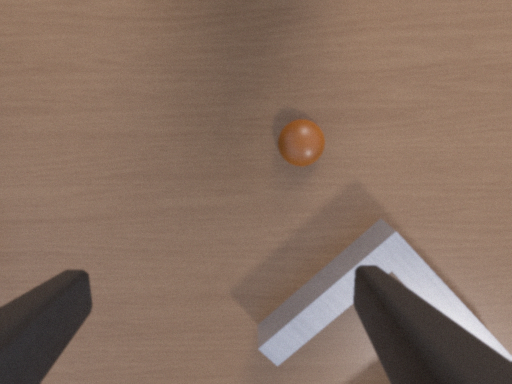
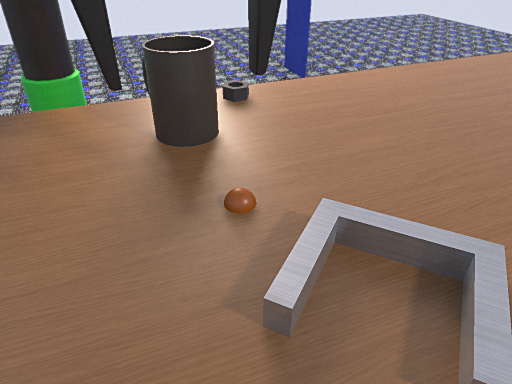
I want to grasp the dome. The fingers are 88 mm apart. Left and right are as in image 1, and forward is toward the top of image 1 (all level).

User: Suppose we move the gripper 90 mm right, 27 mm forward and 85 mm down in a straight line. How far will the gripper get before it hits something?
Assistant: All the way
